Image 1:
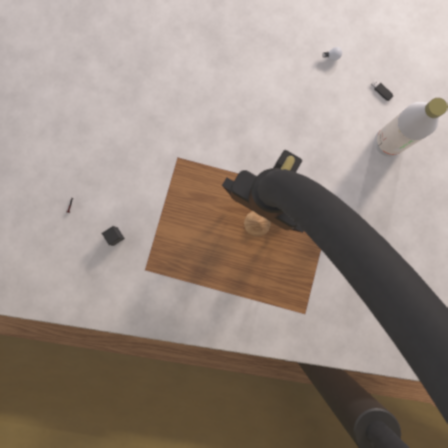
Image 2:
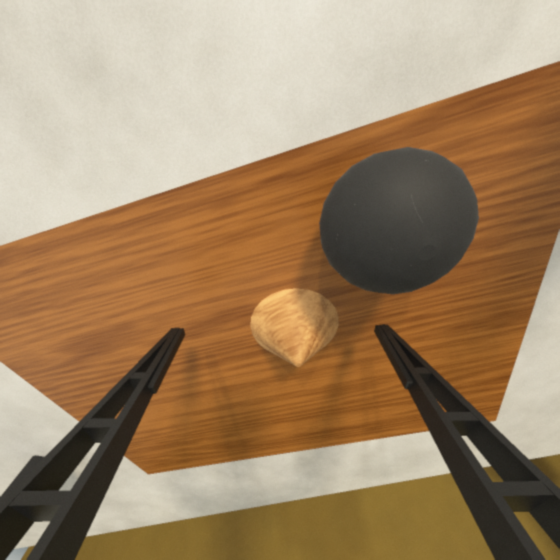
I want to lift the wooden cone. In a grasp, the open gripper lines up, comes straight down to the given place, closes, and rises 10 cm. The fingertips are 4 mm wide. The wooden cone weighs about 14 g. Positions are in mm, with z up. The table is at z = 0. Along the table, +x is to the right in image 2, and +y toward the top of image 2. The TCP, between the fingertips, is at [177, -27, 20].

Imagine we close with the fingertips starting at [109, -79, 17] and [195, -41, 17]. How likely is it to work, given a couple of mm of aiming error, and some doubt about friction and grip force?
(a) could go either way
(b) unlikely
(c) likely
b
